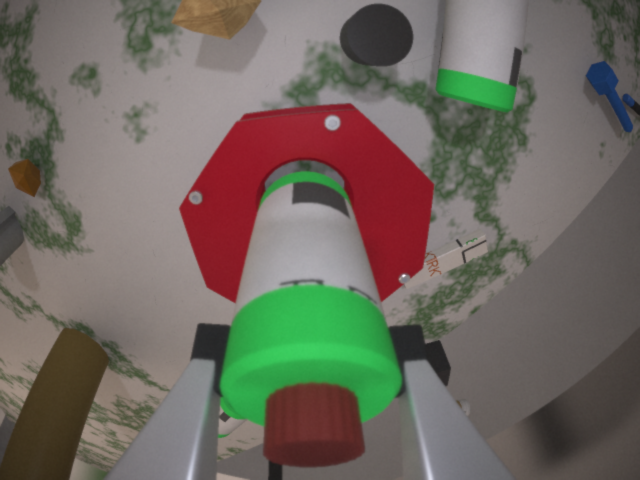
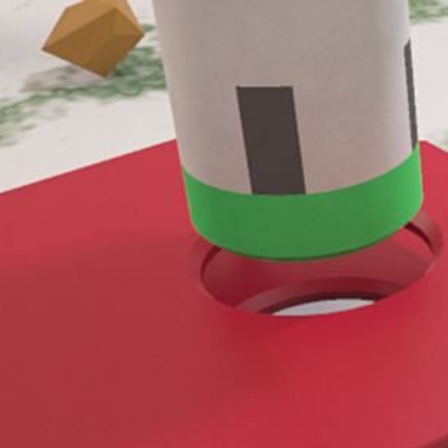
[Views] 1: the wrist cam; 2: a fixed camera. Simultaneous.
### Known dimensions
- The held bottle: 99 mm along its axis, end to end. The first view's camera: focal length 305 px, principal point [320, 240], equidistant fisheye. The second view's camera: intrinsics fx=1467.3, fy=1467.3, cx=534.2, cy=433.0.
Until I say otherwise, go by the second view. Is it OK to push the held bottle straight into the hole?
Yes. It's lined up and straight, so guide it straight in.
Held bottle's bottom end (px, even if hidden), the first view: [305, 213]
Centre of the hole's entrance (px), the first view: [304, 204]
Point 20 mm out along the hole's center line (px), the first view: [305, 227]
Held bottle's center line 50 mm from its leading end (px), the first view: [307, 292]
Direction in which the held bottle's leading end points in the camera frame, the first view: [-0.05, -0.54, 0.84]
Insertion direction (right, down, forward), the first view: [-0.05, -0.55, 0.84]
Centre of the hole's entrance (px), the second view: [315, 249]
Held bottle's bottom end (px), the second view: [308, 212]
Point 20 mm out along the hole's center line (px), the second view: [301, 143]
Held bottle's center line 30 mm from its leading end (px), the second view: [287, 44]
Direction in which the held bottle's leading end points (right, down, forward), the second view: [0.03, 0.81, 0.58]
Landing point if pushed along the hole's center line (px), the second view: [313, 249]
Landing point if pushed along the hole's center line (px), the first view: [304, 205]

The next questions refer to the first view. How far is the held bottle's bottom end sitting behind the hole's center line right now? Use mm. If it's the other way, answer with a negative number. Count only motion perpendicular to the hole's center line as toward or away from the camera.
0.4
